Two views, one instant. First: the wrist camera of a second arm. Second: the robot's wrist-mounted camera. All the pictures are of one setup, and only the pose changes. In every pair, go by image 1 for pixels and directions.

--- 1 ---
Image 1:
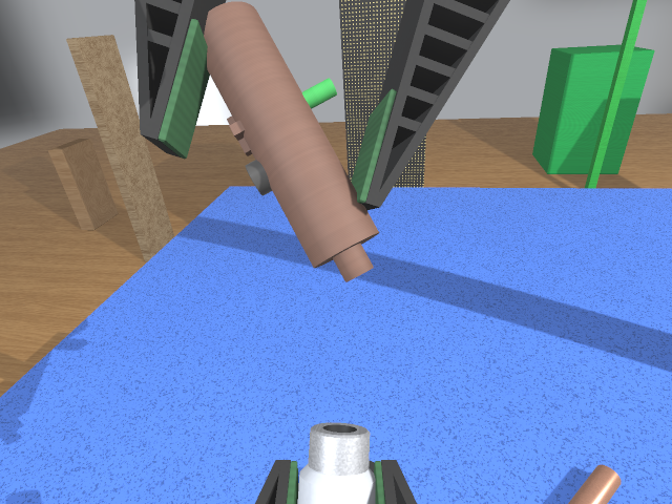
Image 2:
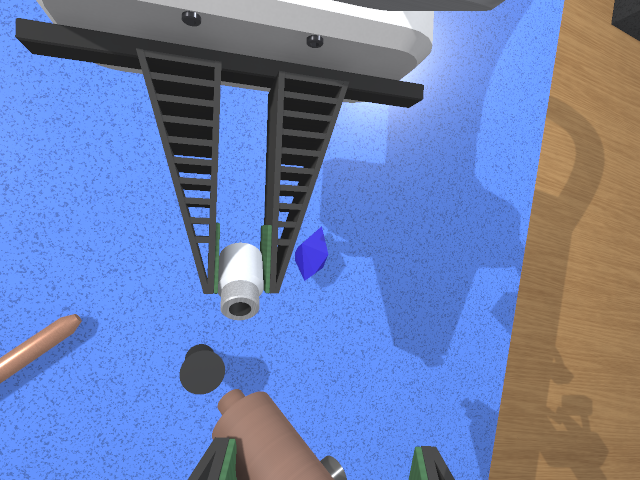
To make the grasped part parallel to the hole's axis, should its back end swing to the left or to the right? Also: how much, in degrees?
Right, 31°
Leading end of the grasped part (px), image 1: (359, 275)
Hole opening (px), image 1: (340, 428)
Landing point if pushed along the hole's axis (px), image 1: (353, 433)

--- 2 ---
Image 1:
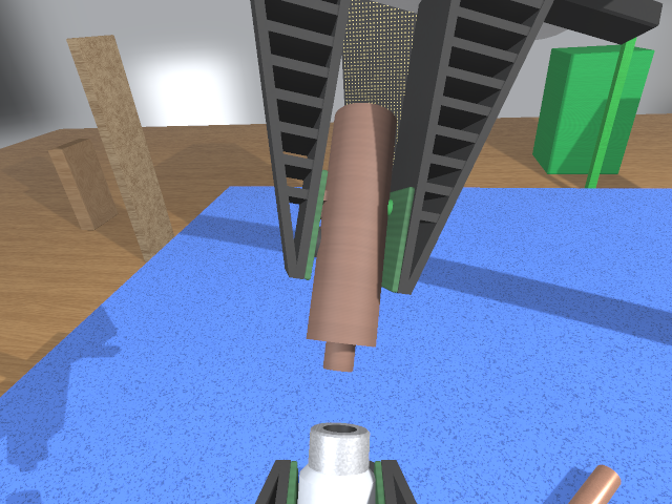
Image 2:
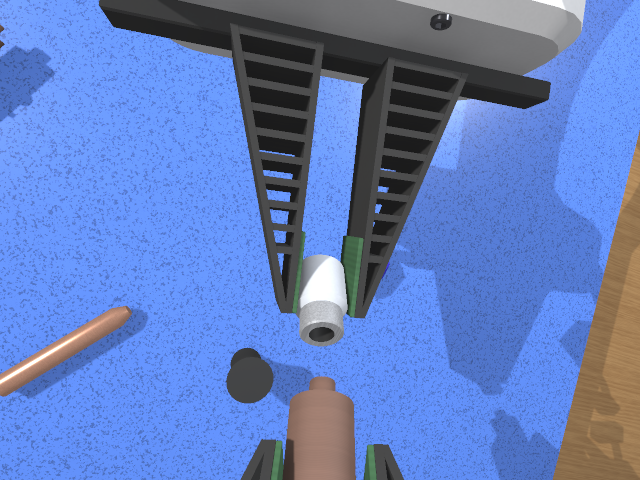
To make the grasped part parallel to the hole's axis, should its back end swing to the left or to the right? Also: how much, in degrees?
Left, 4°
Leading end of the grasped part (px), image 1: (337, 369)
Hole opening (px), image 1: (340, 428)
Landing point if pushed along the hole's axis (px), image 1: (335, 423)

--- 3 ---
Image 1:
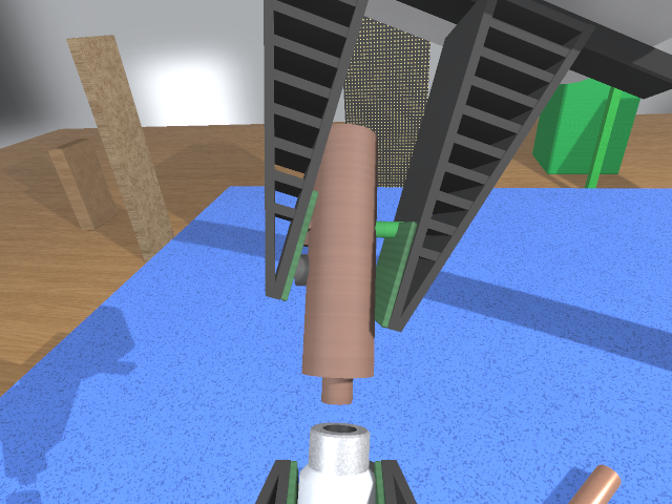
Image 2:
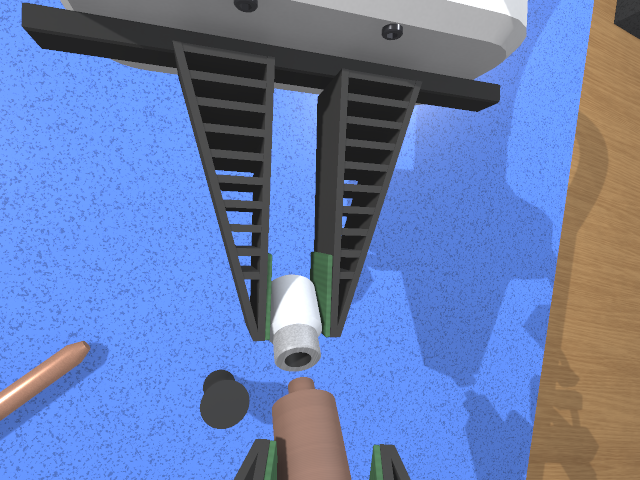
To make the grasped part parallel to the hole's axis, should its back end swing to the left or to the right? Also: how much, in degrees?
Right, 1°
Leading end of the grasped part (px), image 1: (336, 402)
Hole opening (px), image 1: (340, 428)
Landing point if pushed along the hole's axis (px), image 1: (335, 424)

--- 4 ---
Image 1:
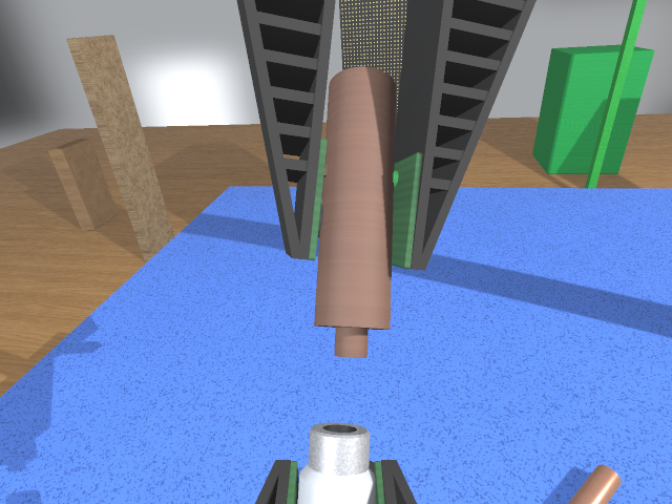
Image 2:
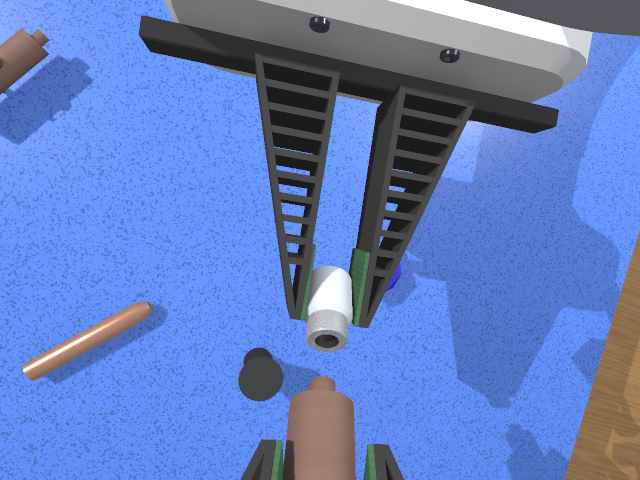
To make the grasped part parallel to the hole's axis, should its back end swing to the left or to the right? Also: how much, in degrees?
0°
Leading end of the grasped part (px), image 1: (350, 356)
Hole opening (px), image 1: (340, 428)
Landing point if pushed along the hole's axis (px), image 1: (347, 432)

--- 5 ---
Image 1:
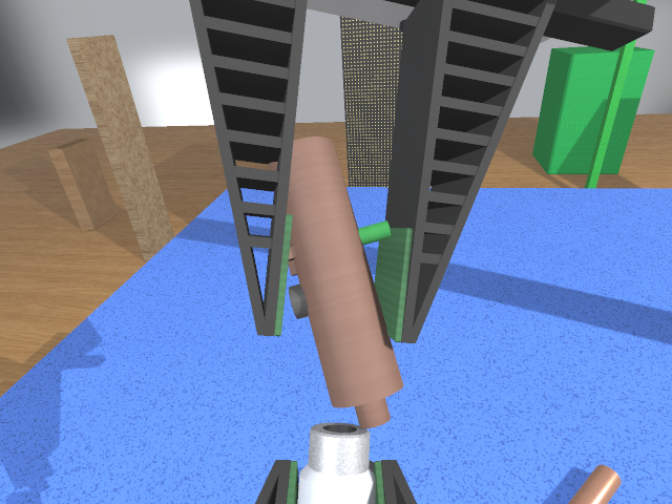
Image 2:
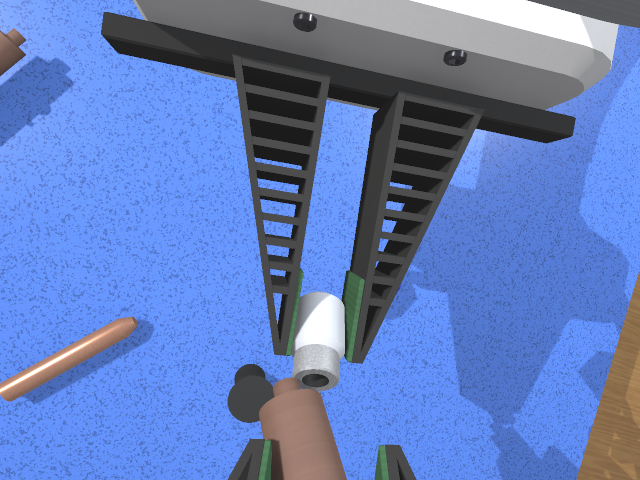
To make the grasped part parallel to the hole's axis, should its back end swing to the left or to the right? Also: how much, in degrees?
Right, 18°
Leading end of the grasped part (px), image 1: (375, 422)
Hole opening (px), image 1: (340, 428)
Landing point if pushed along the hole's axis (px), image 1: (375, 428)
